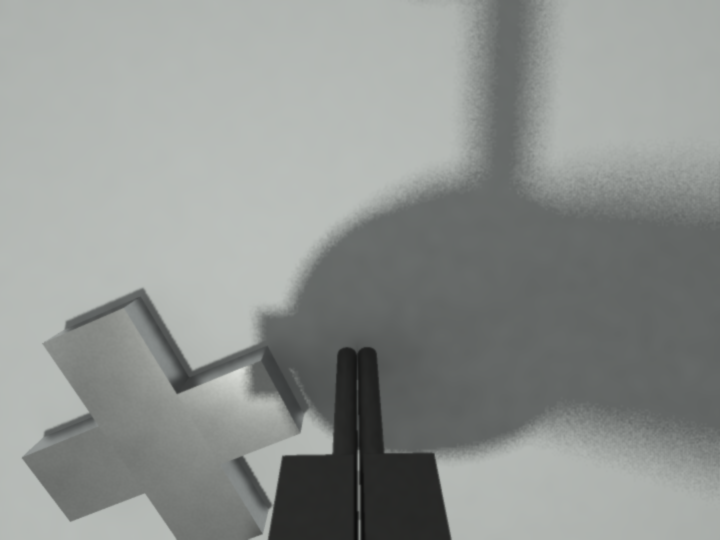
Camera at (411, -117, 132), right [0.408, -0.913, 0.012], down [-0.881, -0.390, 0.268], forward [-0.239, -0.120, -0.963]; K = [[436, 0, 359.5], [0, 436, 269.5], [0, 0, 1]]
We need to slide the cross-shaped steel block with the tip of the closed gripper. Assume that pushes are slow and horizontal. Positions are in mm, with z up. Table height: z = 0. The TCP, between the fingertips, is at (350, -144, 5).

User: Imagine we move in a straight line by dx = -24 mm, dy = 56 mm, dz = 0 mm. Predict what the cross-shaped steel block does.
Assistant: It slides, and turns counterclockwise by about 30° (seen from above).
